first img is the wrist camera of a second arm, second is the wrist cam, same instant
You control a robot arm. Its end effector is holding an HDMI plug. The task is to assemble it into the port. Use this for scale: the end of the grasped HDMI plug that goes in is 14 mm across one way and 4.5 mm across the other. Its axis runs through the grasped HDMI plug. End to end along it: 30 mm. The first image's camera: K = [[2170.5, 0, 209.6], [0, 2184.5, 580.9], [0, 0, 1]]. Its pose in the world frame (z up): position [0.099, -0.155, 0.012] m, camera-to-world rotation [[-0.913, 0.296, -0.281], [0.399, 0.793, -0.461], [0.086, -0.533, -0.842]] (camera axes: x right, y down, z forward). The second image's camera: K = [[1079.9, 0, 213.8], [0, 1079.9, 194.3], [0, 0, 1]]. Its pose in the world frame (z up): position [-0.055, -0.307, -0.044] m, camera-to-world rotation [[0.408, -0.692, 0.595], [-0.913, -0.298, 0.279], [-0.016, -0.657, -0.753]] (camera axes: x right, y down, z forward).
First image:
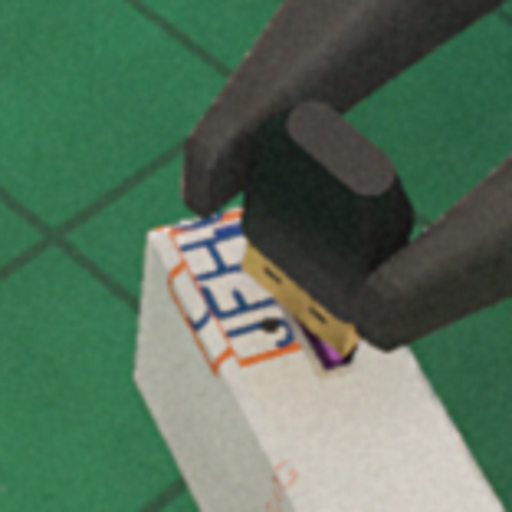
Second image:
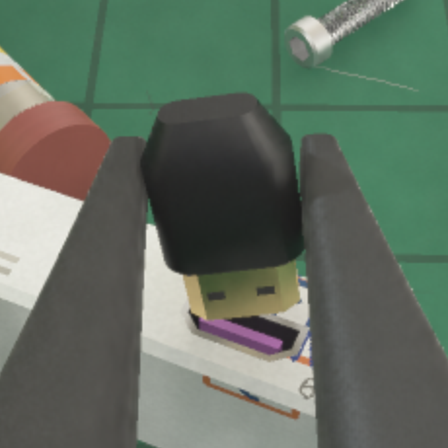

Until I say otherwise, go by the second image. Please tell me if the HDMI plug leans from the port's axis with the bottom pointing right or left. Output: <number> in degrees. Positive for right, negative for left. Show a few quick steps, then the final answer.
Bottom at x=245, y=305
30 mm back along its center line: x=207, y=111
If it were straight, that would be at x=247, y=142
The difference has a component of 40.6 px left
At about 9.17 px/mm, that's 40.6 / 9.17 = 4.4 mm
Its rear end leans asin(4.4 / 30) = 8° that way, so its bottom points right
Answer: 8
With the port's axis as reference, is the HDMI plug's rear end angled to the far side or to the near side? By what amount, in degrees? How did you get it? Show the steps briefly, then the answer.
Bottom at x=245, y=305
30 mm back along its center line: x=207, y=111
If it were straight, that would be at x=247, y=142
The difference has a component of 37.1 px to the far side
At about 6.54 px/mm, that's 37.1 / 6.54 = 5.7 mm
Its rear end leans asin(5.7 / 30) = 11° that way, so its bottom points to the near side
Answer: Far side, 11°
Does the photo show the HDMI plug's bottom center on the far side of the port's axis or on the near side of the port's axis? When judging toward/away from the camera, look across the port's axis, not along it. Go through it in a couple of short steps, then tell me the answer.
The second image: bottom at x=245, y=305, port at x=240, y=327
The first image: bottom at x=306, y=299, port at x=316, y=312
Let g be the gap along the axis, d the offset away from the second image's camera, and s the offset to the right in the second image
s ≈ 0.6 mm
In the second image it looks 2.7 mm out along the axis: 0.56 g + 0.83 d = 2.7
In the first image it looks 1.1 mm out along the axis: 0.64 g - 0.64 d + 0.42 s = 1.1
Solving: g = 2.7 mm, d = 1.4 mm
Answer: Far side
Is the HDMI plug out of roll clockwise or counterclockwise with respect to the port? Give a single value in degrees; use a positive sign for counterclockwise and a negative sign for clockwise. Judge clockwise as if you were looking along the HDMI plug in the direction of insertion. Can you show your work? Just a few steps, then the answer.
Across its bottom, its midline runs from x=191, y=311 to x=300, y=299
Matched to the port, that would run from x=197, y=295 to x=296, y=316
So it's rolled about 24° counterclockwise
Answer: 24
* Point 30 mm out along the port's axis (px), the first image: x=358, y=102
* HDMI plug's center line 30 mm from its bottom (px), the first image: x=340, y=150
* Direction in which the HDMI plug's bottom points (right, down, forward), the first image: [-0.06, 0.32, 0.95]
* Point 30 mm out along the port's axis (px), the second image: x=241, y=170
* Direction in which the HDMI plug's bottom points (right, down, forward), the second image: [0.16, 0.78, 0.60]
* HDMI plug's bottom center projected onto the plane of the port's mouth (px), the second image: x=245, y=317
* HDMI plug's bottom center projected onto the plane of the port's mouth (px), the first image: x=302, y=316
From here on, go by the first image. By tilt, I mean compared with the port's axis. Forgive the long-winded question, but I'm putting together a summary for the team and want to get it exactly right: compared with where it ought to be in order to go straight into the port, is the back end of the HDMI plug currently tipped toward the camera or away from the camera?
Toward
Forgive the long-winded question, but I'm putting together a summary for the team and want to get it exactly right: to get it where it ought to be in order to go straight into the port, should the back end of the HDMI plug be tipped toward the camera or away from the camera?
Away
